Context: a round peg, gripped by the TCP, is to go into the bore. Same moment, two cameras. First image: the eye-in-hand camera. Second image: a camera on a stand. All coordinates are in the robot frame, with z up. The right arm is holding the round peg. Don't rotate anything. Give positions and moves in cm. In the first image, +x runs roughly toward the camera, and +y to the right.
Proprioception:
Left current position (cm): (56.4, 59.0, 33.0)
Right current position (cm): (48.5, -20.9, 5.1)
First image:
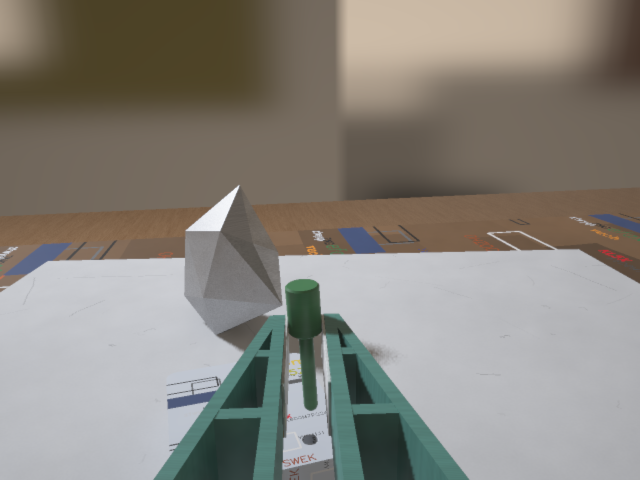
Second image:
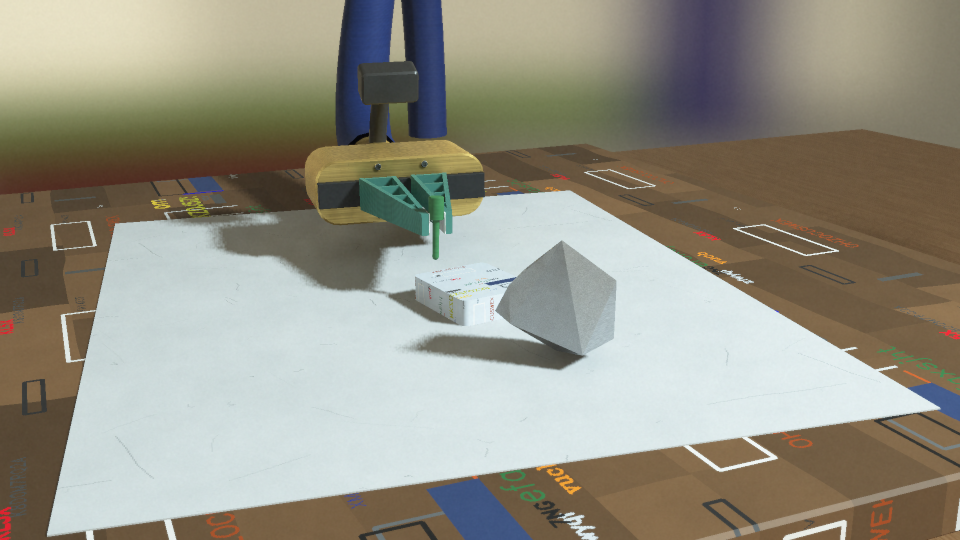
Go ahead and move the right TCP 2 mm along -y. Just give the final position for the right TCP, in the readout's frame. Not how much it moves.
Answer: (48.5, -21.1, 5.1)
